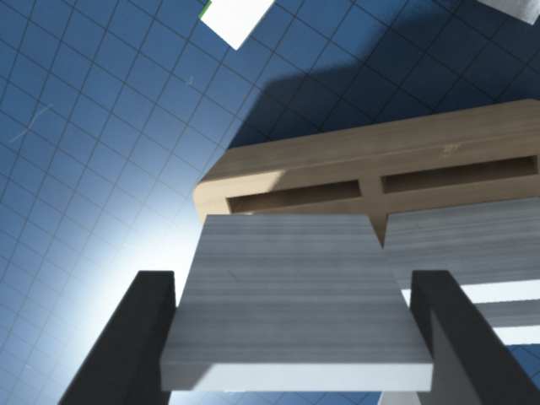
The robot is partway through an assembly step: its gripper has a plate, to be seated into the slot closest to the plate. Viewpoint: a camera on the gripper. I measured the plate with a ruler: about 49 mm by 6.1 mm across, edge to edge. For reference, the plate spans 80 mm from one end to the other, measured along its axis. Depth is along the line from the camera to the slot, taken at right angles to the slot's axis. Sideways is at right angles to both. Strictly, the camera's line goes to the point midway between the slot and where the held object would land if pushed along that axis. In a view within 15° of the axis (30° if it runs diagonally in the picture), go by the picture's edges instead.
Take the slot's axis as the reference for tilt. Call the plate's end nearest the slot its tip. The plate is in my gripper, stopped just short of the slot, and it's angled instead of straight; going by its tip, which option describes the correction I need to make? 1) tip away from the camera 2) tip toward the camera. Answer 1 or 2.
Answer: 2
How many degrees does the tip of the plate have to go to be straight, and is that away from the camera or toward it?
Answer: 13°, toward the camera
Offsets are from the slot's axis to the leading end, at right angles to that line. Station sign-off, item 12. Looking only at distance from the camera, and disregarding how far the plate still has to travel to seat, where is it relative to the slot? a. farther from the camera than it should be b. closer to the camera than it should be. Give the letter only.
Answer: b
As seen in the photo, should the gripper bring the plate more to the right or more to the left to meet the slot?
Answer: It should bring it more to the left.
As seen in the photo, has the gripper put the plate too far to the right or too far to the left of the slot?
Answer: It has put it too far to the right.
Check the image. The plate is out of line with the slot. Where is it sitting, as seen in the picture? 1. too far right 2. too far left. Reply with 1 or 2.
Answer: 1
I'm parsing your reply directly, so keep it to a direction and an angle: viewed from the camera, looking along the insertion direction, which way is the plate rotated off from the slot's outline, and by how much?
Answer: clockwise 14°
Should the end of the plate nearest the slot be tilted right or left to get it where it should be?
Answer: right
